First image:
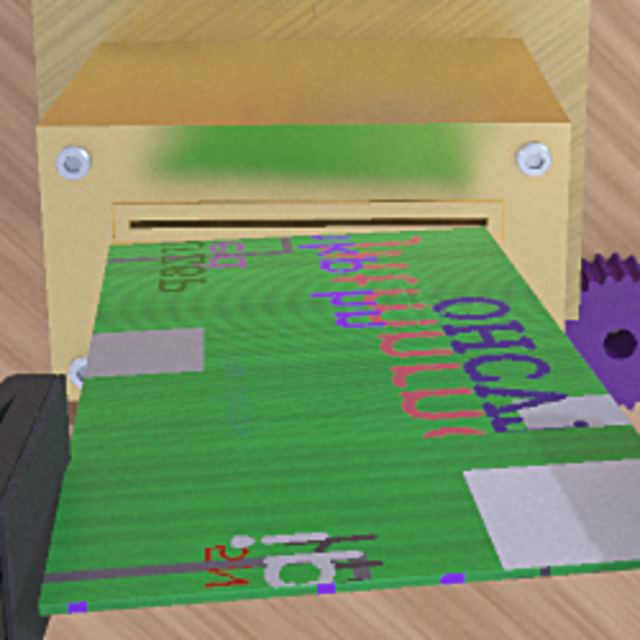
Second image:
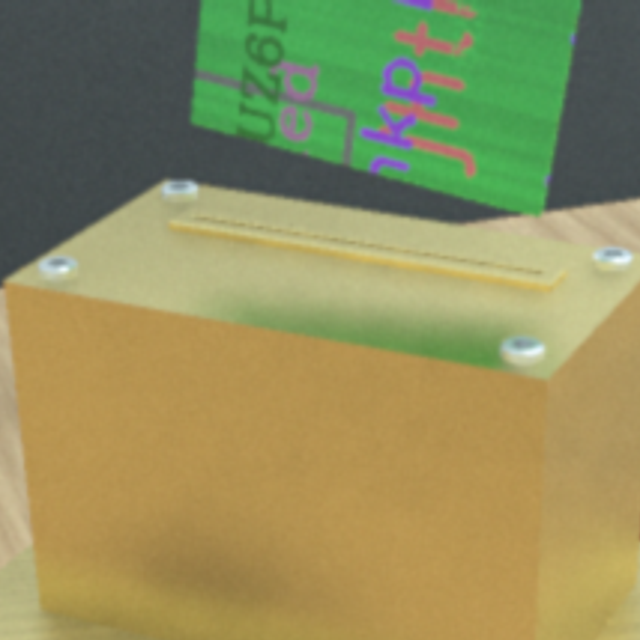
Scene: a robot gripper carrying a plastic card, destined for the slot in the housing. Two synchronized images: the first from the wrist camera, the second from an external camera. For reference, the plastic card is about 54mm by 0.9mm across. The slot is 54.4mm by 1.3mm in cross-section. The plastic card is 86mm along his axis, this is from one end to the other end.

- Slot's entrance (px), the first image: (308, 224)
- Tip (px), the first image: (300, 238)
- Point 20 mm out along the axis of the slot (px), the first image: (304, 279)
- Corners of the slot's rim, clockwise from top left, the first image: (135, 221), (480, 218), (480, 226), (136, 229)
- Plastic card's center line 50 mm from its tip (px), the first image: (340, 386)
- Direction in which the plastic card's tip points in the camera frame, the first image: [-0.11, -0.15, 0.98]
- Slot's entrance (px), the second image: (361, 243)
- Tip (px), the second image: (361, 168)
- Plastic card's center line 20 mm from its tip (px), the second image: (380, 23)
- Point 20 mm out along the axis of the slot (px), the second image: (360, 102)
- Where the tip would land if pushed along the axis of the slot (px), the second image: (362, 237)
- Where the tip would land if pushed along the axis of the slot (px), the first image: (302, 212)
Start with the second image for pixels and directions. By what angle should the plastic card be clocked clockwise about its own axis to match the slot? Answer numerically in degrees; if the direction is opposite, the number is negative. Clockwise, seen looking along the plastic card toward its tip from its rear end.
0
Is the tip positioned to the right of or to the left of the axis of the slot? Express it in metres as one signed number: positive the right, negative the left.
0.000
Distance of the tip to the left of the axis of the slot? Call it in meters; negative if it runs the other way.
0.000
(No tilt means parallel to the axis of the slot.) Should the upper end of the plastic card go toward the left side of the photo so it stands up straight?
Yes
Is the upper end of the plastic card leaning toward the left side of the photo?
No
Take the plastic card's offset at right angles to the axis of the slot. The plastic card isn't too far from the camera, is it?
Yes, it is.
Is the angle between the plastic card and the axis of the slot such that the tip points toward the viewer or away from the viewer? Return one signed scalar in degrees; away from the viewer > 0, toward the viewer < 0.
-1
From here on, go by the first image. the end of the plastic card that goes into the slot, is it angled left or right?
left
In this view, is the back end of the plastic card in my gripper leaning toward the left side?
No
